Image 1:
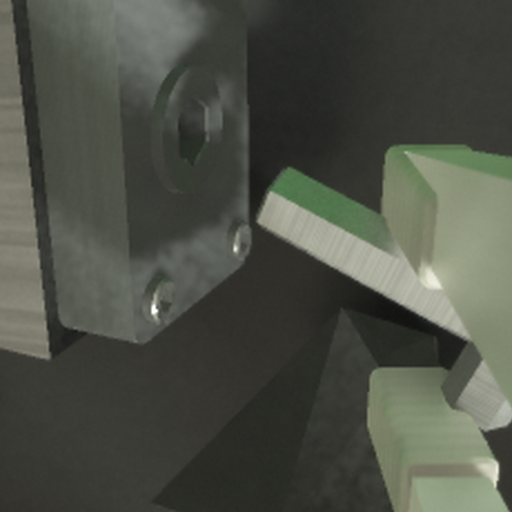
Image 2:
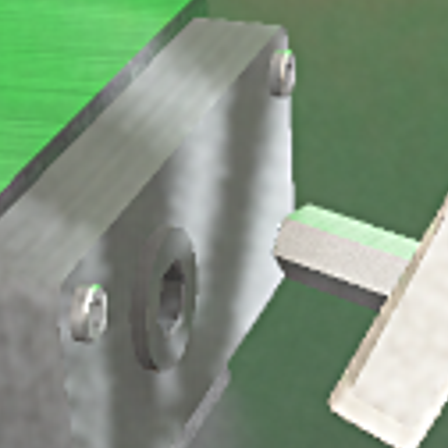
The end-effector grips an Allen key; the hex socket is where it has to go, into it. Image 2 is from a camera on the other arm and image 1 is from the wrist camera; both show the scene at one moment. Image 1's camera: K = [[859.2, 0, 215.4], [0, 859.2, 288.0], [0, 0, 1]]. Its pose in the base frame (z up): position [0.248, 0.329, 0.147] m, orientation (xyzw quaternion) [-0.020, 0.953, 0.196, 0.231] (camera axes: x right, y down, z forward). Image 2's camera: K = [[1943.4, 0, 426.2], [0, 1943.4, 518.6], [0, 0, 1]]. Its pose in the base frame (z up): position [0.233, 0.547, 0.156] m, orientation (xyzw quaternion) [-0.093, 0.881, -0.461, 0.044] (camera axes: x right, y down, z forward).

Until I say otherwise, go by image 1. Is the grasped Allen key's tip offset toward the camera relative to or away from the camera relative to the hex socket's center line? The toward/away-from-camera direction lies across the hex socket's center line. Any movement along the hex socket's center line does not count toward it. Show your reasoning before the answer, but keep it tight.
Image 1: tip at (271, 196), hex socket at (194, 130)
Image 2: tip at (293, 239), hex socket at (172, 299)
Let g be the gap along the axis, d the offset away from image 1's camera, and s the offset downward in image 1
s ≈ 7.0 mm
In image 1 it looks 9.8 mm out along the axis: 0.89 g + 0.46 d - 0.02 s = 9.8
In image 2 it looks -8.4 mm across the axis (down is positive): 0.97 d + 0.23 s = -8.4
Solving: g = 16.5 mm, d = -10.3 mm
Final answer: Toward

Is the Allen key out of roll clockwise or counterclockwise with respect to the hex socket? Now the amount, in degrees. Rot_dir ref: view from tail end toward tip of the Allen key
Clockwise, 2°

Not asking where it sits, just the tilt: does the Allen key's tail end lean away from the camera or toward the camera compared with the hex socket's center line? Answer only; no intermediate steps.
Away

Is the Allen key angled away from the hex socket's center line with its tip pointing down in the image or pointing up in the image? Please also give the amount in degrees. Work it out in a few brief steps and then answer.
Tip at (271, 196)
10 mm back along its center line: (346, 236)
If it were straight, that would be at (353, 206)
The difference has a component of 30.8 px down in the image
At about 8.78 px/mm, that's 30.8 / 8.78 = 3.5 mm
Its tail end leans asin(3.5 / 10) = 20° that way, so its tip points up in the image
Final answer: Up, 20°

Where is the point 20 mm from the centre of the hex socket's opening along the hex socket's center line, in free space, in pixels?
(334, 144)

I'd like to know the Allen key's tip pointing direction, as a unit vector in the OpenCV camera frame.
[-0.84, -0.49, 0.23]

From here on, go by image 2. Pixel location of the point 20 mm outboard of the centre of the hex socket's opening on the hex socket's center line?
(334, 320)

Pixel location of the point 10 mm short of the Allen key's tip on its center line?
(364, 265)

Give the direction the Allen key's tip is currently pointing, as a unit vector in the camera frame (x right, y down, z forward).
[-0.81, -0.34, 0.47]

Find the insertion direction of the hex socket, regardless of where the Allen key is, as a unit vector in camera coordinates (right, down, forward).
[-0.97, -0.14, 0.19]

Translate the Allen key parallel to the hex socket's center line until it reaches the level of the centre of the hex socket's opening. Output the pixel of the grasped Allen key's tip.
(154, 222)

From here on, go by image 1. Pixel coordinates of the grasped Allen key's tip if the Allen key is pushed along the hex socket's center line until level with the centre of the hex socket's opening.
(151, 180)

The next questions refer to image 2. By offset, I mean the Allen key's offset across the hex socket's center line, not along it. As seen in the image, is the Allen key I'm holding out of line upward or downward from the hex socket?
upward

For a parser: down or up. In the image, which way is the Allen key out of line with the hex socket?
up
